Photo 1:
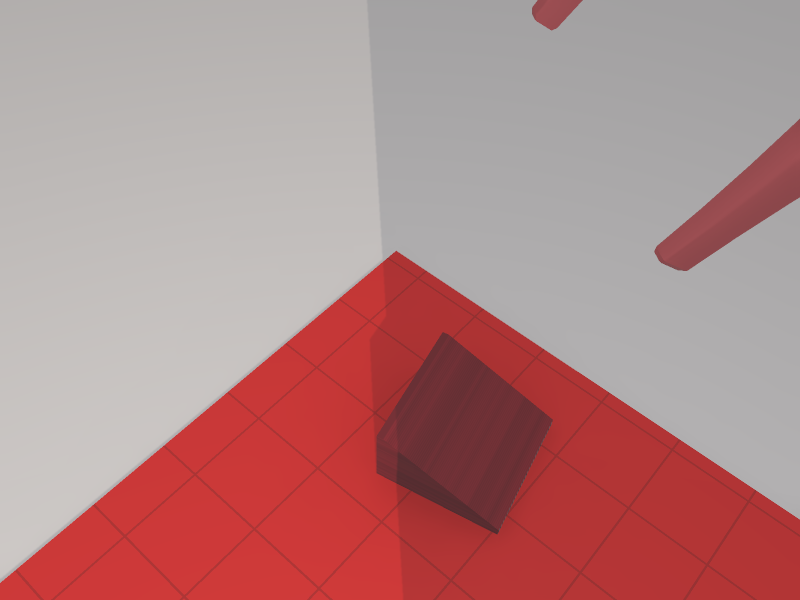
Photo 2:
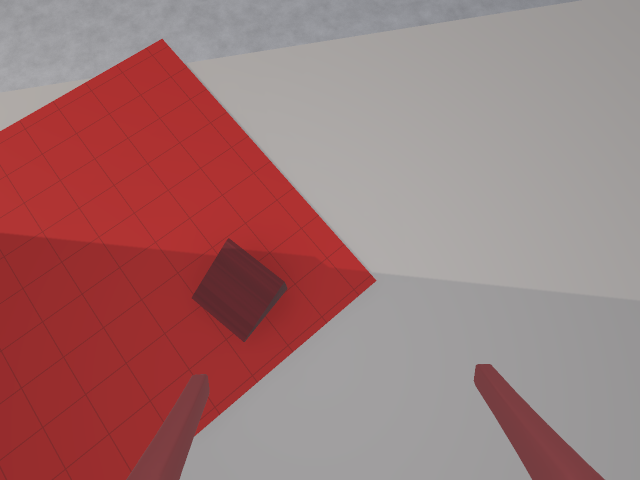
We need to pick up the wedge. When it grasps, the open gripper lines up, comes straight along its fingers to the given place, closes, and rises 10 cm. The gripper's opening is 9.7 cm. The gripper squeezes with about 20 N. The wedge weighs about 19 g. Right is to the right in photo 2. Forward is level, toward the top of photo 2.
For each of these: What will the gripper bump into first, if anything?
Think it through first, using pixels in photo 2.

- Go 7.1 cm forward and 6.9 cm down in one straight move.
Path of the gripper's tip: [342, 378] to [332, 245]
Height above the table: 7.4 cm to 0.5 cm
After 7.7 cm, a finger hits the wedge at [246, 273].
Answer: The wedge
